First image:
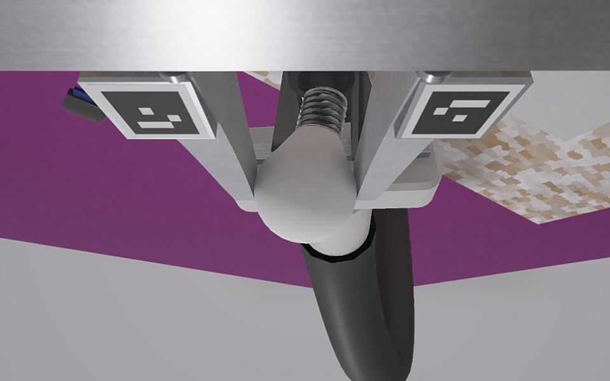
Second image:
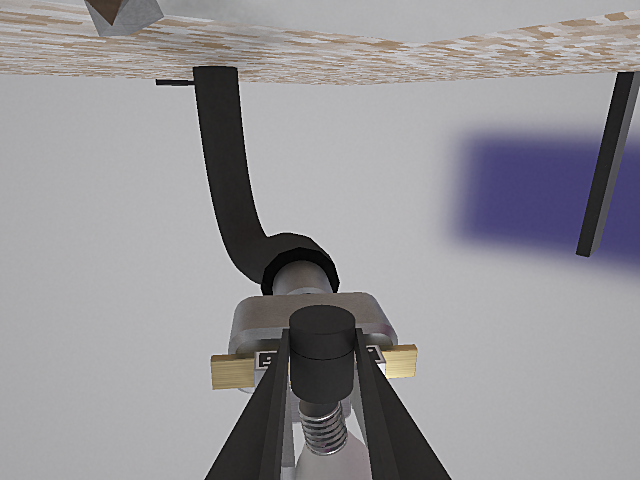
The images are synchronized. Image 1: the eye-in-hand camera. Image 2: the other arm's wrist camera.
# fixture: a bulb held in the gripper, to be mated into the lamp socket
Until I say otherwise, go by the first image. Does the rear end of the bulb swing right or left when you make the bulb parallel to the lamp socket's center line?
Right
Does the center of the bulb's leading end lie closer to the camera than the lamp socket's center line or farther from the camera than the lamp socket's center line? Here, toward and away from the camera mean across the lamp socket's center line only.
Farther
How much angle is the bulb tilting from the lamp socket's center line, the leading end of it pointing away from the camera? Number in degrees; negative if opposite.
2
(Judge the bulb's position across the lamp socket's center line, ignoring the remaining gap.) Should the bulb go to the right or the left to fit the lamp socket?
It should go to the left.
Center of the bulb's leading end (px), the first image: (325, 99)
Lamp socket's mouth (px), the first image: (321, 82)
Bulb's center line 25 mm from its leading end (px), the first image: (312, 159)
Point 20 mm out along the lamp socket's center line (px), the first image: (322, 129)
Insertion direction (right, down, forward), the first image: [0.01, -0.94, 0.35]
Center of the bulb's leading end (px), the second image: (318, 402)
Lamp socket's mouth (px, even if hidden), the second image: (321, 384)
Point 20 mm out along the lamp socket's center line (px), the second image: (321, 427)
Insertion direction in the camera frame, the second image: [0.00, -0.97, -0.25]
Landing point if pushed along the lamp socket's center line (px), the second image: (318, 391)
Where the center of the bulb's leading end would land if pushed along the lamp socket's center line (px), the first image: (325, 89)
